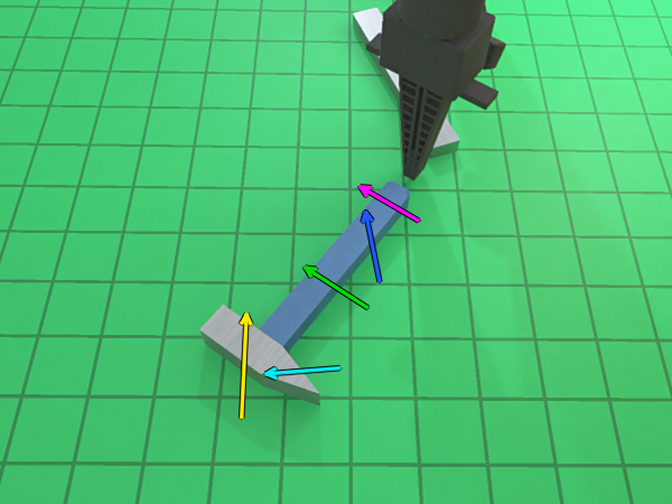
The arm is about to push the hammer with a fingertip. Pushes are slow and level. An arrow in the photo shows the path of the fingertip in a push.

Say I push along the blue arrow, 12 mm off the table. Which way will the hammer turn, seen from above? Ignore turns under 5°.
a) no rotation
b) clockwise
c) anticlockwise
c
